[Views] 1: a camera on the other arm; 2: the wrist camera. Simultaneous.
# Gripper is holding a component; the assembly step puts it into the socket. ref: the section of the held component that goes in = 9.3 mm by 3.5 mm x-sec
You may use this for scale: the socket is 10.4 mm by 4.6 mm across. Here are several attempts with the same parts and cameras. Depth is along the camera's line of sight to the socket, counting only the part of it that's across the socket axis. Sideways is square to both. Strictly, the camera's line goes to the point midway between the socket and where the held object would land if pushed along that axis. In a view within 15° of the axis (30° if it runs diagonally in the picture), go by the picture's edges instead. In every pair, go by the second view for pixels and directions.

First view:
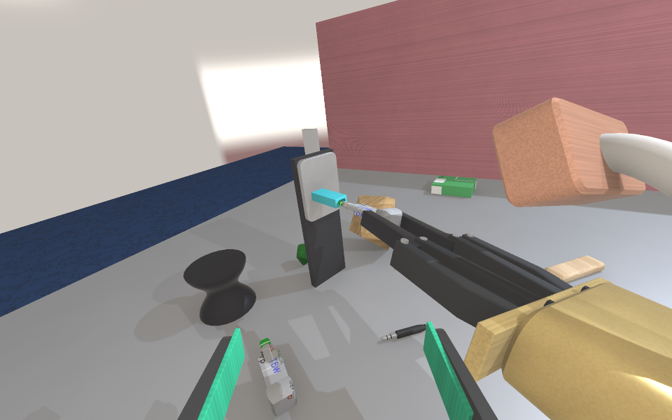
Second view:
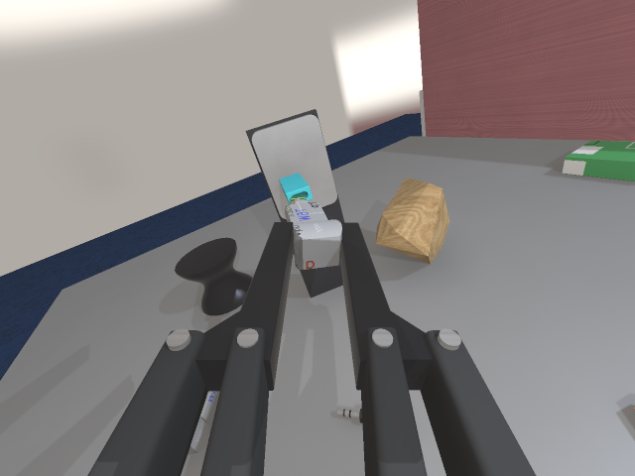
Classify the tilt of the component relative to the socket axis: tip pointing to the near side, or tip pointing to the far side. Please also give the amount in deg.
0°
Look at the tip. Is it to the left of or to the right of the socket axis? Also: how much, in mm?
left, 1.7 mm
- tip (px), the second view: [297, 198]

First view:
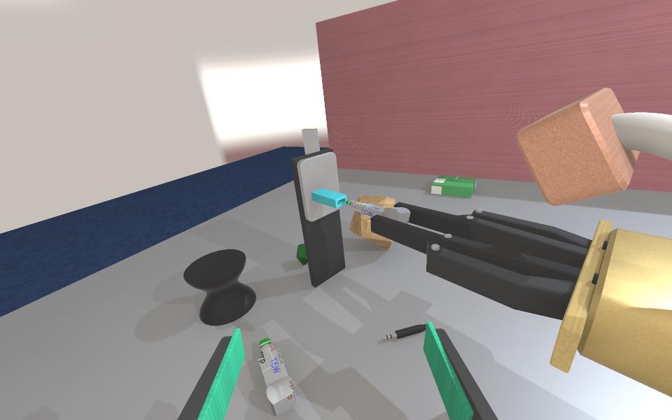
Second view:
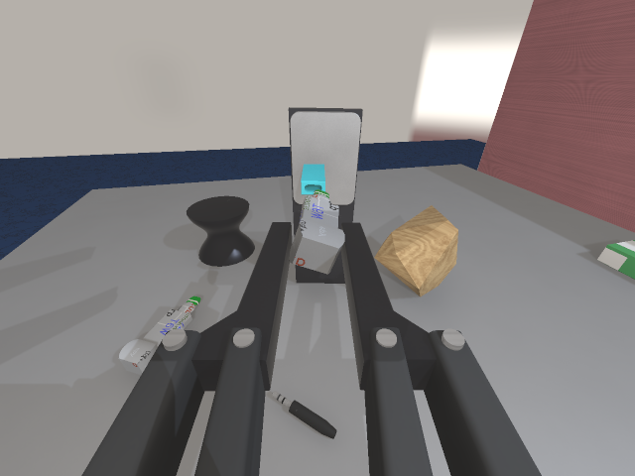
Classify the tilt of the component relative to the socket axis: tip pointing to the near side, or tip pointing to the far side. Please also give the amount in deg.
0°
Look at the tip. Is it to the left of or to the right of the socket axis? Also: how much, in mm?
right, 5.2 mm
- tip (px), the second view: [321, 192]
